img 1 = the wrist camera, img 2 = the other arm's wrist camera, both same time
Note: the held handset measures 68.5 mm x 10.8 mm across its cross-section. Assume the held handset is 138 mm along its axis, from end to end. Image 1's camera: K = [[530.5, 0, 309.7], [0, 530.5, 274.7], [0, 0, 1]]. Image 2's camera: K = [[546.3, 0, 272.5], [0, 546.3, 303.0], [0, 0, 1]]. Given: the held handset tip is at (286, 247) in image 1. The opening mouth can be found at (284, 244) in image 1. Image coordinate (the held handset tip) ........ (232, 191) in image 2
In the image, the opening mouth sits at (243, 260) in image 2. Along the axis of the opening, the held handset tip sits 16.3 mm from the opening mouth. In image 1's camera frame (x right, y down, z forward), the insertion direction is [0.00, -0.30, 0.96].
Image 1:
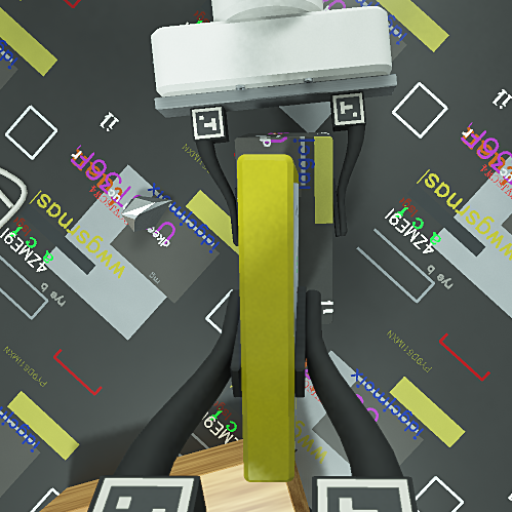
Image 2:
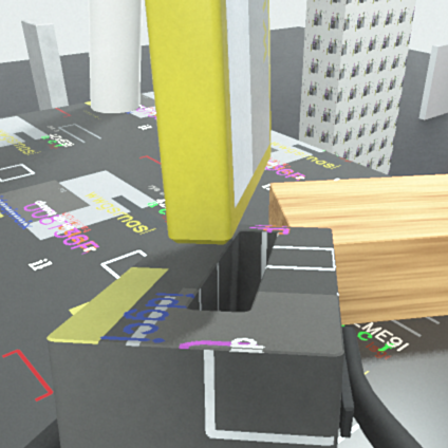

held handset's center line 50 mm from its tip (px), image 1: (282, 263)
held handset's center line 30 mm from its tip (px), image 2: (225, 41)
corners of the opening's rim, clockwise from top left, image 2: (239, 229), (278, 231), (249, 312), (184, 308)
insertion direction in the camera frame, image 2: [-0.02, 0.94, 0.33]
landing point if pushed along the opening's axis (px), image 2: (232, 262)
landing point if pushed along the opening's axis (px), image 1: (288, 239)
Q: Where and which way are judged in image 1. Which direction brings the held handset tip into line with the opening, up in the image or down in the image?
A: down
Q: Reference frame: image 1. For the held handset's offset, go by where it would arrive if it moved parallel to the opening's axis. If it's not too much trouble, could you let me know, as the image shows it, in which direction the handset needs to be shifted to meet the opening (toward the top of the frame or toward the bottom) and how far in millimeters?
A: Toward the bottom of the frame, 2 mm
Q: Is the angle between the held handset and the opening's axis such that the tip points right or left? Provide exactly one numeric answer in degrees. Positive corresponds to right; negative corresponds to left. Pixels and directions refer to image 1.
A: -1
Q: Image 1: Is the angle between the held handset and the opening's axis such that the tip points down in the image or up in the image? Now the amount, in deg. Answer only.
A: down, 7°
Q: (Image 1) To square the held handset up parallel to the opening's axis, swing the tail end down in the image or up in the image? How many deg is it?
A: down, 7°
